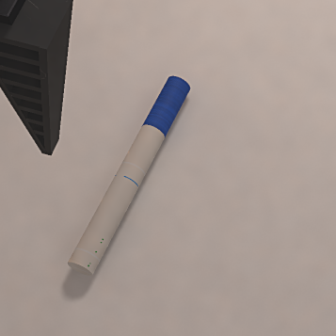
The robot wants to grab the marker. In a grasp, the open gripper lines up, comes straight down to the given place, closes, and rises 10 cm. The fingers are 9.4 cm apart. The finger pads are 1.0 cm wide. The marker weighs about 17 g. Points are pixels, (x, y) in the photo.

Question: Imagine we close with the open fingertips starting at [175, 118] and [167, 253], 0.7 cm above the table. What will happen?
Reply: A finger hits the marker on the way in.
